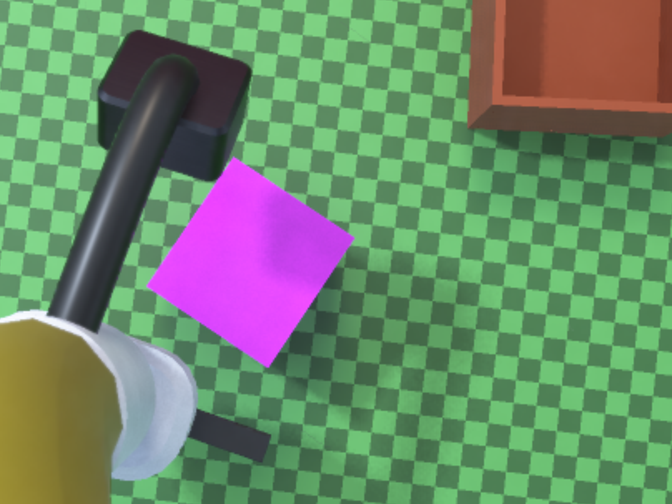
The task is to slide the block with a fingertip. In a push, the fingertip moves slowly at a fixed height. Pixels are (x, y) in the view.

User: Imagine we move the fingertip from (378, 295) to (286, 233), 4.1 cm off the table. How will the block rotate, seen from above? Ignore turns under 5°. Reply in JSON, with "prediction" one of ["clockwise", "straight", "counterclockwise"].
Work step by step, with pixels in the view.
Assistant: In the view, it goes mostly left.
The center of mass is at (251, 268).
The push's line passes above the center of mass.
Pushing left, above the center of mass, turns it counterclockwise.
Answer: {"prediction": "counterclockwise"}
